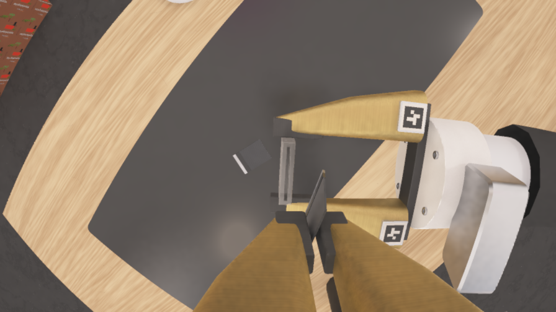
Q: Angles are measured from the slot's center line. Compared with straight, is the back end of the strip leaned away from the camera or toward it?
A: Toward the camera
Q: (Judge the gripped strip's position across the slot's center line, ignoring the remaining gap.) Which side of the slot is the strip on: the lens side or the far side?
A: the far side
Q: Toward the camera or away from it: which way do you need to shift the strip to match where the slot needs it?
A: Toward
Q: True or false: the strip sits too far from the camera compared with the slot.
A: True
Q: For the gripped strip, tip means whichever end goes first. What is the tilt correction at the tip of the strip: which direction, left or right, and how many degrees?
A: Left, 8°
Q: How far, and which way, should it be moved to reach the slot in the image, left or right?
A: 9 mm left
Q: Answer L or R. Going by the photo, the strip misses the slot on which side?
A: R
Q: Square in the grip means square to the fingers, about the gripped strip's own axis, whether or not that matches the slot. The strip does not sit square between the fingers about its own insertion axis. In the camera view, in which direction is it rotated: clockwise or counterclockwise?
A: Clockwise
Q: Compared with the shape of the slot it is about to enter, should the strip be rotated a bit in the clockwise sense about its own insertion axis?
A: No
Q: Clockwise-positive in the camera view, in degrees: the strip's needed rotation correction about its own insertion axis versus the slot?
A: -16°
